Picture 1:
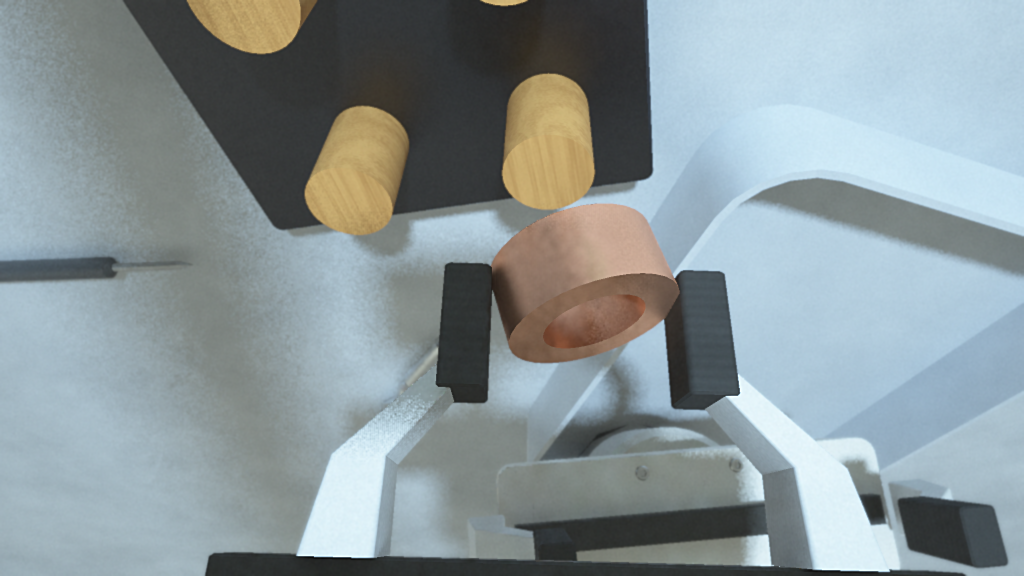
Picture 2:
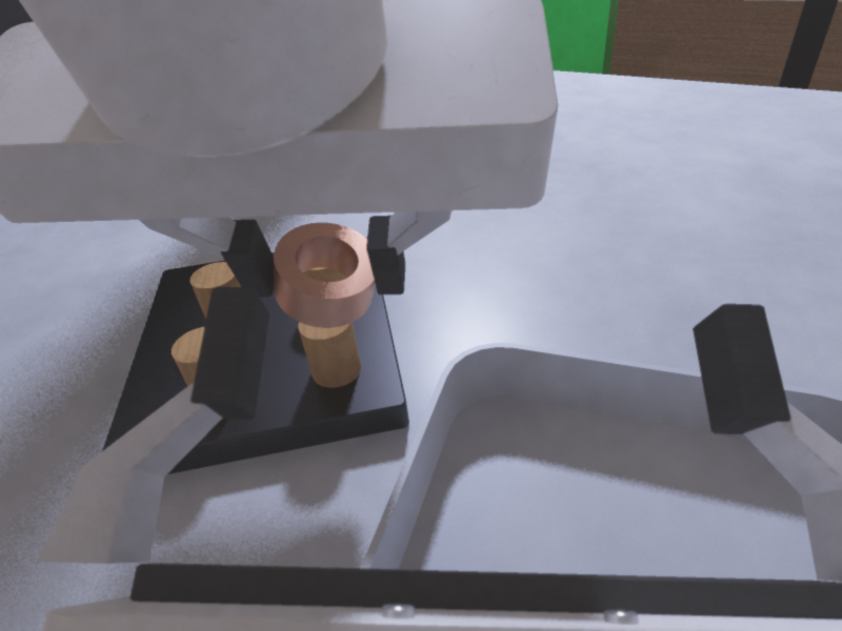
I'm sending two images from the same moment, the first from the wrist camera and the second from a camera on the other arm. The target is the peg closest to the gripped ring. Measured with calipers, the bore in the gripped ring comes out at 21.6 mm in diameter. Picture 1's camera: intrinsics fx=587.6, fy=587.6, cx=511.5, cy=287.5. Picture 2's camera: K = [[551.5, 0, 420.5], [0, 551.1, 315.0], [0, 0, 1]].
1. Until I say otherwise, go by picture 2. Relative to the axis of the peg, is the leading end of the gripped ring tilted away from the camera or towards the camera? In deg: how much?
away, 16.9°
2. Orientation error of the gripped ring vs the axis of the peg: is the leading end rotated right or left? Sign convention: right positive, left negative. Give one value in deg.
-12.4
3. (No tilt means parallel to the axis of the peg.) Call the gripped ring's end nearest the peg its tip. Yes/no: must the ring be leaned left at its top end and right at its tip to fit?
yes
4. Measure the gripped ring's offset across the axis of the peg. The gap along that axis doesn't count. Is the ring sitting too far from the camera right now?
No
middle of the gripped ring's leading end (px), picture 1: [569, 256]
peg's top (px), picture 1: [548, 174]
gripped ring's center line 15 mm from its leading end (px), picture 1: [592, 316]
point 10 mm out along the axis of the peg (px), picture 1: [548, 202]
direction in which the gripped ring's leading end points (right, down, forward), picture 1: [-0.26, -0.84, 0.48]
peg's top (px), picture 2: [324, 321]
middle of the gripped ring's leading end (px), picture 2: [324, 289]
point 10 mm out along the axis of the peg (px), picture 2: [319, 302]
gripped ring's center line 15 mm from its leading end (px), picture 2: [327, 261]
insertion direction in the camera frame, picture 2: [0.08, 0.78, 0.63]
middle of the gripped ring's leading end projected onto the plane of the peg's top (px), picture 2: [334, 331]
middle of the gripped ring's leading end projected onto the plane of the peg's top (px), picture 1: [566, 196]
